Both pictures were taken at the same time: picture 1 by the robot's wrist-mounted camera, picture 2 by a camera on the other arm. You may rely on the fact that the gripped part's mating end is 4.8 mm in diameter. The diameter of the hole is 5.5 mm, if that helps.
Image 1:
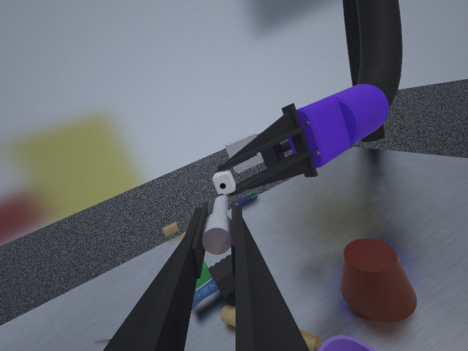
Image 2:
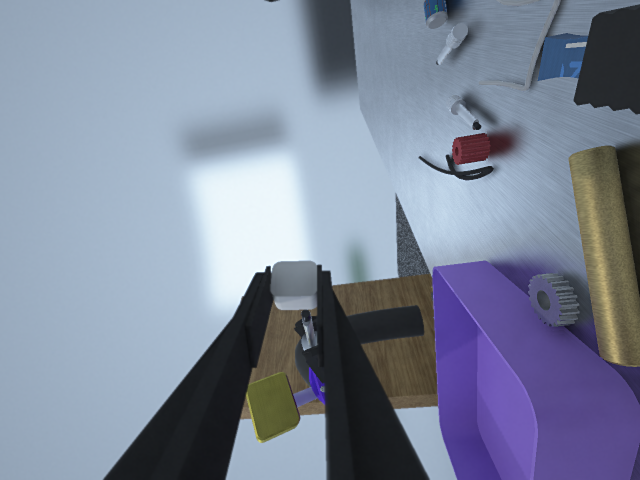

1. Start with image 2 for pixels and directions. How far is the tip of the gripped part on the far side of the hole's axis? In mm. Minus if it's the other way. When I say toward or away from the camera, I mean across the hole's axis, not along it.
-0.6
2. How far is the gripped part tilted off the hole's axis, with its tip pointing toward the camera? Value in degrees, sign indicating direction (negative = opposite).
-2
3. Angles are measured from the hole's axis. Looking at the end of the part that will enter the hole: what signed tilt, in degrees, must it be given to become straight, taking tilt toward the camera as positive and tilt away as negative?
2°
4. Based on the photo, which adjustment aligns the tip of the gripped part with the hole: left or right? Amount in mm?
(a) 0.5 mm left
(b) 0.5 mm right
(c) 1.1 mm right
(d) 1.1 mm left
d
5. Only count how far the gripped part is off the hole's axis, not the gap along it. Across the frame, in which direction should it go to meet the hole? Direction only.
left
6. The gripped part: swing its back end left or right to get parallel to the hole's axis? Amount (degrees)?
Left, 2°
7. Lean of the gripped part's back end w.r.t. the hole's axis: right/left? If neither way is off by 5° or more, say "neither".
neither
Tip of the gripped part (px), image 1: [221, 196]
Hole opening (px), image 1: [222, 186]
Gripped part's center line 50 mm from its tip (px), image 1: [218, 226]
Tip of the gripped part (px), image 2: [305, 313]
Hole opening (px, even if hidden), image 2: [299, 291]
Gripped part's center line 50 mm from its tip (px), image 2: [312, 341]
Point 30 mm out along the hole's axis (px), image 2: [303, 314]
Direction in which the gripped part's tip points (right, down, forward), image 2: [-0.06, -0.59, -0.81]
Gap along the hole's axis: 27.8 mm
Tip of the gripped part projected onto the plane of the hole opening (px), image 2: [302, 291]
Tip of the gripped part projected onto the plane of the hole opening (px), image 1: [223, 187]
